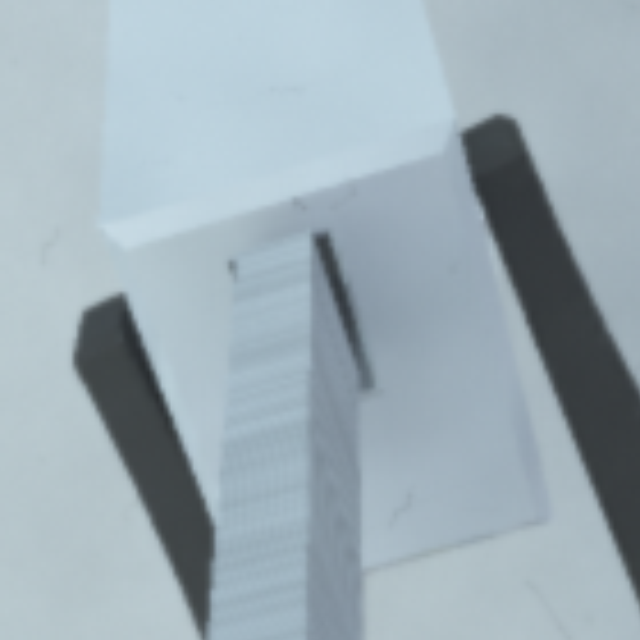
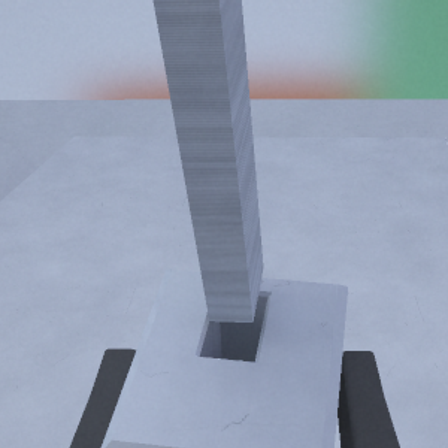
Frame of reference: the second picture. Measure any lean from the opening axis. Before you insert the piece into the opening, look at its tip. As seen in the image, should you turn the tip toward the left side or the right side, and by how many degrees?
The left side, 3 degrees

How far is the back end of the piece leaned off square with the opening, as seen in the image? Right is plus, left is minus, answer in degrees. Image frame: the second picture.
-3°

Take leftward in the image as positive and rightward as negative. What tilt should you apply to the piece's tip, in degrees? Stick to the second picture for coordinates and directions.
3°

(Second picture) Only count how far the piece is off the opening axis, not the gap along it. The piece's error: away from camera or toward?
Away from the camera.

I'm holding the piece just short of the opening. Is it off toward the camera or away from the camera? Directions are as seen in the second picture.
It's off away from the camera.

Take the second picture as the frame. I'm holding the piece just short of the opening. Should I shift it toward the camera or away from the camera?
I should shift it toward the camera.
